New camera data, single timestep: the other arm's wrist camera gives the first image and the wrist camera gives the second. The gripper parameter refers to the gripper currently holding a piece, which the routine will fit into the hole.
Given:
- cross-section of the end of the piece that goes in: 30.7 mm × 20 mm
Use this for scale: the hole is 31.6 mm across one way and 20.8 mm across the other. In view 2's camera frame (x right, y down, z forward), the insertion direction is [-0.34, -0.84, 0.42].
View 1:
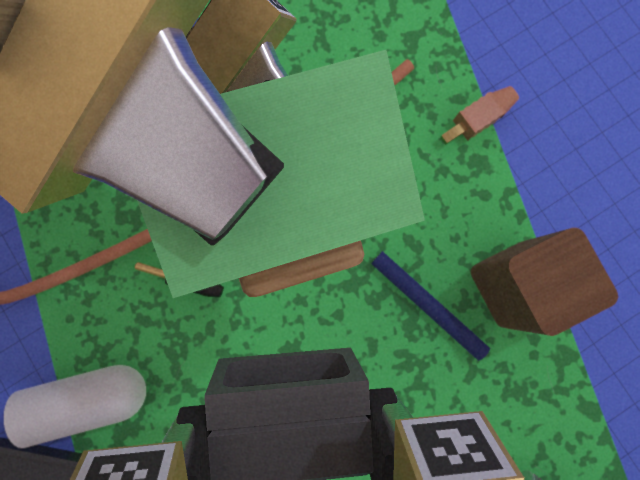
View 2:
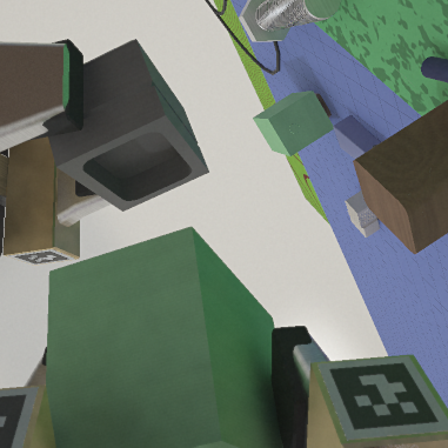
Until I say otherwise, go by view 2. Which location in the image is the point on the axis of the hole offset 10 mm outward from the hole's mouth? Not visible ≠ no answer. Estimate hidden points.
(153, 204)
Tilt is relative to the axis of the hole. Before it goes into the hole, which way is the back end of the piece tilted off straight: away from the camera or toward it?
The back end is tilted 11° toward the camera.
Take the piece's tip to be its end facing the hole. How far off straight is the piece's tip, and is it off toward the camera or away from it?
11°, away from the camera
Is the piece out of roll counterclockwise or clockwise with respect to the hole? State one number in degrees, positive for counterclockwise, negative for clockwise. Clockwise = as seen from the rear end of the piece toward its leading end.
3
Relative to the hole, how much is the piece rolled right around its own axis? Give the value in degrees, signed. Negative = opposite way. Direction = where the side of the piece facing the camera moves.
-3
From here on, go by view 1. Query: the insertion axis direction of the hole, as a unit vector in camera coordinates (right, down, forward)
[0.06, 1.00, 0.06]
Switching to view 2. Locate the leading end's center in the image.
(173, 269)
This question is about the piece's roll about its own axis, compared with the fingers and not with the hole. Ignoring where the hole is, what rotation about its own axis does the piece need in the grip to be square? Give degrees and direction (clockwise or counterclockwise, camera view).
22° clockwise
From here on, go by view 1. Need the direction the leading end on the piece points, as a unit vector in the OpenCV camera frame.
[0.26, 0.94, 0.23]
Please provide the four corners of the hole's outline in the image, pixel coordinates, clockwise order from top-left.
(229, 361), (341, 351), (352, 376), (220, 388)
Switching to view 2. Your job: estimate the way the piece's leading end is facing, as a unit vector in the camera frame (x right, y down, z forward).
[-0.13, -0.80, 0.59]
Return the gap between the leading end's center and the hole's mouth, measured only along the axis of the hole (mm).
25.5
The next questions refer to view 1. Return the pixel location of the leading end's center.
(302, 270)
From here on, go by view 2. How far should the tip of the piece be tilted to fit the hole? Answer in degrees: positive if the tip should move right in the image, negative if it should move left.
-11°
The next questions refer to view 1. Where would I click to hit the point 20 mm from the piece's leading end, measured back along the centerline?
(280, 195)
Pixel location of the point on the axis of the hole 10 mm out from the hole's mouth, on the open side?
(284, 330)
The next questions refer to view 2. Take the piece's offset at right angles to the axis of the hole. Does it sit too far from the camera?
Yes.
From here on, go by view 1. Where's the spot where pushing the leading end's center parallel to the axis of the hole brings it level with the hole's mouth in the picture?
(308, 368)
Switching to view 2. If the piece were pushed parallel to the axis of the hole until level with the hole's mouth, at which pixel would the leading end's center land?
(143, 179)
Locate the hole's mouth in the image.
(141, 169)
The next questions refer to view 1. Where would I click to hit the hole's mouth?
(286, 368)
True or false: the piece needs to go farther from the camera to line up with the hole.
True
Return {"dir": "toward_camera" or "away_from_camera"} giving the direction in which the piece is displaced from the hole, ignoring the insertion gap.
{"dir": "toward_camera"}
